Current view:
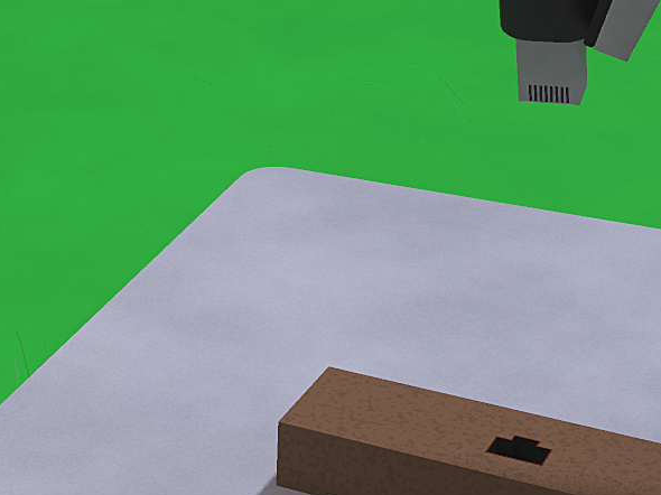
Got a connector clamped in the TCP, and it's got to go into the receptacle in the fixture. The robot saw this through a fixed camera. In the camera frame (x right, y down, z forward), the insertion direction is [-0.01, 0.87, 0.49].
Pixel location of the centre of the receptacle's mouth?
(518, 450)
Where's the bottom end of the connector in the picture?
(552, 94)
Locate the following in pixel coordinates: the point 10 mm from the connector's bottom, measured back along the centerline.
(551, 48)
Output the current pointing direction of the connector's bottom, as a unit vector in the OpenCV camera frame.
[0.15, 0.74, 0.66]
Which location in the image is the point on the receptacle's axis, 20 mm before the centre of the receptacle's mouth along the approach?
(527, 367)
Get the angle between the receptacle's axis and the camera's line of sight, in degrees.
60
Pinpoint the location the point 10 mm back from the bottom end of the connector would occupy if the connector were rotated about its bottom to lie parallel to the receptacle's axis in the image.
(558, 43)
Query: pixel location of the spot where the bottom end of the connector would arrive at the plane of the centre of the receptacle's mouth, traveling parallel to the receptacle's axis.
(515, 457)
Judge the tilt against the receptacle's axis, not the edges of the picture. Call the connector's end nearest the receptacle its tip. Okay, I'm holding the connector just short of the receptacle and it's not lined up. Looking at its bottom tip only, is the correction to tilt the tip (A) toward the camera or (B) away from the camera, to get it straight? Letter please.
A
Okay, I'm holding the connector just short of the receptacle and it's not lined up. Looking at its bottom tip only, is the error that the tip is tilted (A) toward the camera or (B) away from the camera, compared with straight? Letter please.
B
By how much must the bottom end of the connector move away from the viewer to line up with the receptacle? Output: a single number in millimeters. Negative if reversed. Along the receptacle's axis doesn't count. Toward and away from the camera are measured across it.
2.9
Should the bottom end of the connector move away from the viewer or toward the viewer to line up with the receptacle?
Away
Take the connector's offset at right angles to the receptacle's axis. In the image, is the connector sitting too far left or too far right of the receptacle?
Left
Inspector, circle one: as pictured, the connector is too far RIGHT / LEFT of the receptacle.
Left
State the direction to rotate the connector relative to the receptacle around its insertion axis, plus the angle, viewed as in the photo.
clockwise, 5°
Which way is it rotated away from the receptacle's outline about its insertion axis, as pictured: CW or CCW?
CCW
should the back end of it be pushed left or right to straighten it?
right
